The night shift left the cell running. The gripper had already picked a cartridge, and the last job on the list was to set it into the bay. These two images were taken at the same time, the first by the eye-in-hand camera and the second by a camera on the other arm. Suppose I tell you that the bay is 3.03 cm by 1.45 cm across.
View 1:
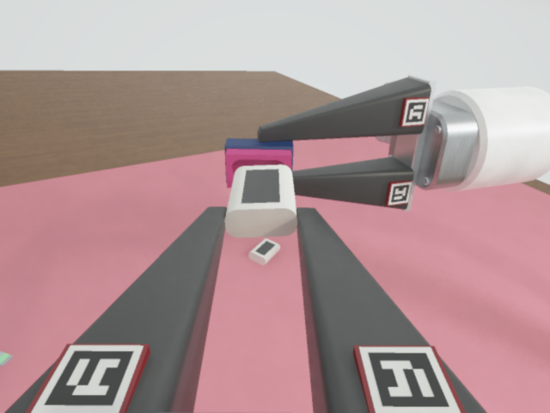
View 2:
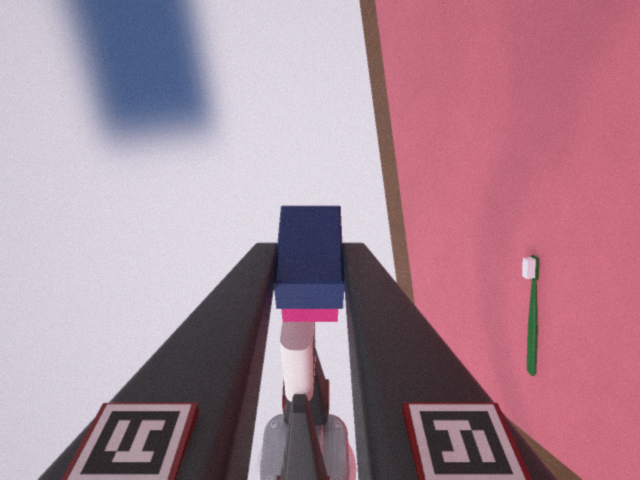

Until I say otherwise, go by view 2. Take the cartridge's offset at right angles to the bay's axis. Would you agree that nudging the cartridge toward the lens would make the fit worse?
Yes
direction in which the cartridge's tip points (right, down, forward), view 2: [0.00, -0.71, -0.70]
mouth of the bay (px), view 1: [258, 172]
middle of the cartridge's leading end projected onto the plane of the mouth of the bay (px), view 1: [264, 162]
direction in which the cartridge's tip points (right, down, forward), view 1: [-0.01, -0.47, 0.88]
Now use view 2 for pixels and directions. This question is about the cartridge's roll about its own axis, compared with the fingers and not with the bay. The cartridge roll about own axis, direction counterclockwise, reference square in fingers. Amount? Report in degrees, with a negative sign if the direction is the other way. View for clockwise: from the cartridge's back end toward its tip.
3
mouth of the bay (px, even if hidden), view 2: [310, 283]
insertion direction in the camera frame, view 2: [0.00, -0.71, -0.70]
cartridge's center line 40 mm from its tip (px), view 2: [300, 369]
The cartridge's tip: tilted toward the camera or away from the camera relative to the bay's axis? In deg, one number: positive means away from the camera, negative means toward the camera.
0
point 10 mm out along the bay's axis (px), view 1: [257, 179]
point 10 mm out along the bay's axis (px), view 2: [311, 299]
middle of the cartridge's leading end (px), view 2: [298, 319]
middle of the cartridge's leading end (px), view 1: [263, 177]
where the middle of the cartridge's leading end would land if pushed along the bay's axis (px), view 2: [296, 289]
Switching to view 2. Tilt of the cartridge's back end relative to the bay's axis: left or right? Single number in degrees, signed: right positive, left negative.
0
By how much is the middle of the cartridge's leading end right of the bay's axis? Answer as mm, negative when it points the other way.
-5.7
